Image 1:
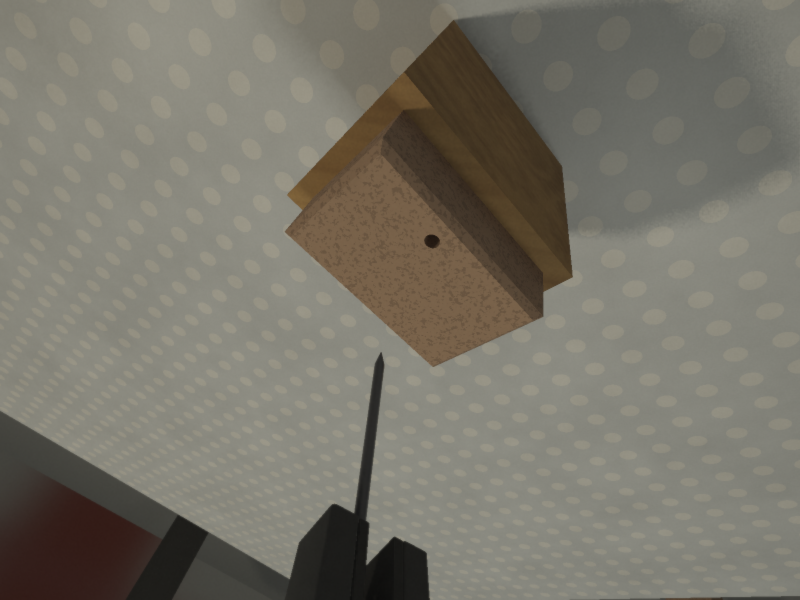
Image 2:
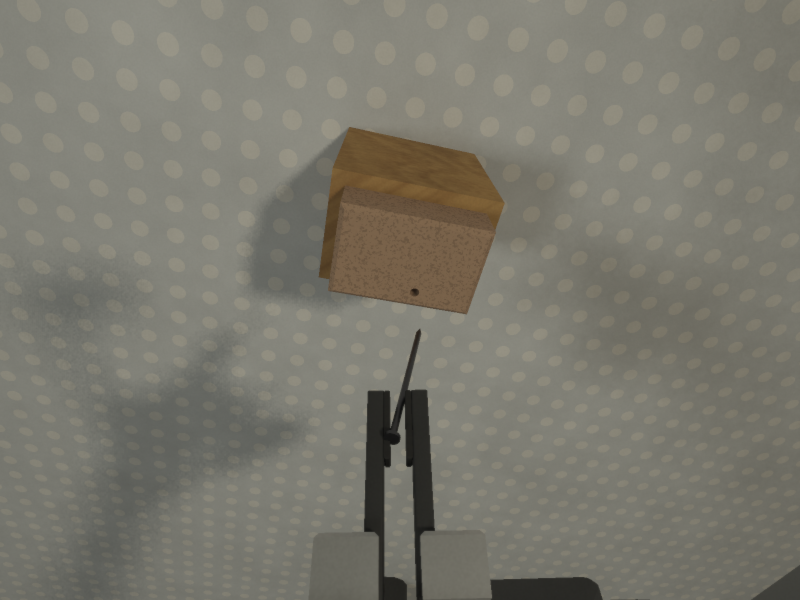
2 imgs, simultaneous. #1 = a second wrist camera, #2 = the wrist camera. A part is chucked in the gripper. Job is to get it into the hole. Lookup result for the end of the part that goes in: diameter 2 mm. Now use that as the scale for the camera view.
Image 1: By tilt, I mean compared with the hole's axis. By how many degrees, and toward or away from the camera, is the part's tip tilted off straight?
4 degrees, toward the camera.

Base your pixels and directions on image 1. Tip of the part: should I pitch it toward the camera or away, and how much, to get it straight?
Away, 4°

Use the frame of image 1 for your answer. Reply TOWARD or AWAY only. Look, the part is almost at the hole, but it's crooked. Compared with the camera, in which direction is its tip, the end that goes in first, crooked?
TOWARD

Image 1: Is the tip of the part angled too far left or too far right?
Too far left

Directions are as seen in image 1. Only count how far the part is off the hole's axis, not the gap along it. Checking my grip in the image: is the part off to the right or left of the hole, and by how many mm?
Left, 2.3 mm

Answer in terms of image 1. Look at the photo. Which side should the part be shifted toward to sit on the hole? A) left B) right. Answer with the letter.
B

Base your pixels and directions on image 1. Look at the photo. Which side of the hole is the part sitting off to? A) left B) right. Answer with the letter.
A

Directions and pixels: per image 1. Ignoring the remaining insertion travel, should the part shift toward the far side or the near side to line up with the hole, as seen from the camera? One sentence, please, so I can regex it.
It should shift toward the near side.

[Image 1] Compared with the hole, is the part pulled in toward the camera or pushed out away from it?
Pushed out

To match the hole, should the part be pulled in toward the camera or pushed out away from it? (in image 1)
Pulled in
